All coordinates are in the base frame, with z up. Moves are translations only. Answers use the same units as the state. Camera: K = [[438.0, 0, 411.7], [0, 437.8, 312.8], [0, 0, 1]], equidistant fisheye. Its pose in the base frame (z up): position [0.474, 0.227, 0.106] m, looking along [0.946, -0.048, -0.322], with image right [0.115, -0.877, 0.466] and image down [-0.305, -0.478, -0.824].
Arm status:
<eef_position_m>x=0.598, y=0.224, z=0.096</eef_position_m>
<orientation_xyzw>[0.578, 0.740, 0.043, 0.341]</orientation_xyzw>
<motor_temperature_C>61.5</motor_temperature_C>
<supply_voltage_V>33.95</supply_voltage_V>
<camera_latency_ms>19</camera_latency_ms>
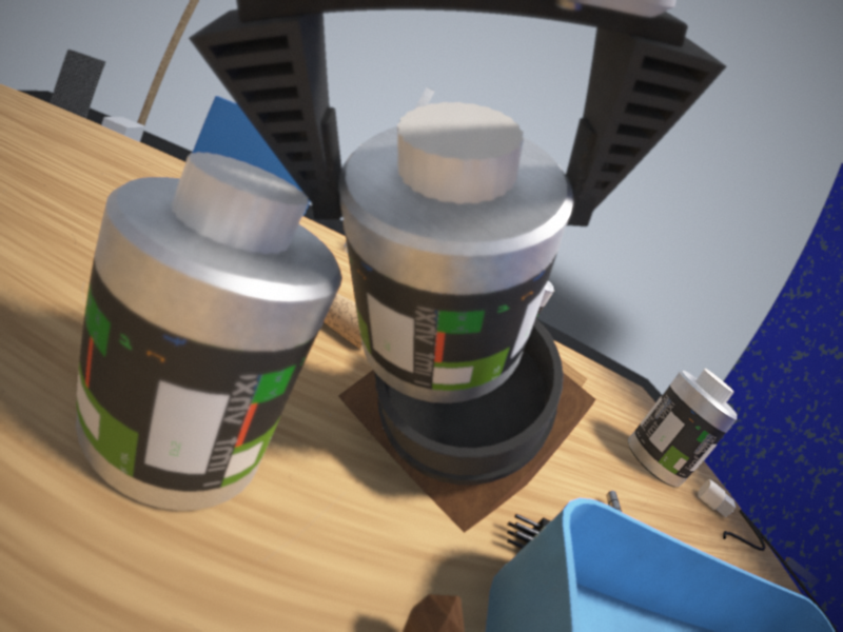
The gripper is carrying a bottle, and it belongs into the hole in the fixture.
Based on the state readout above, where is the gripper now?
x=0.598, y=0.224, z=0.096
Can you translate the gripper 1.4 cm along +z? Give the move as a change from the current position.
x=0.000, y=0.000, z=0.014
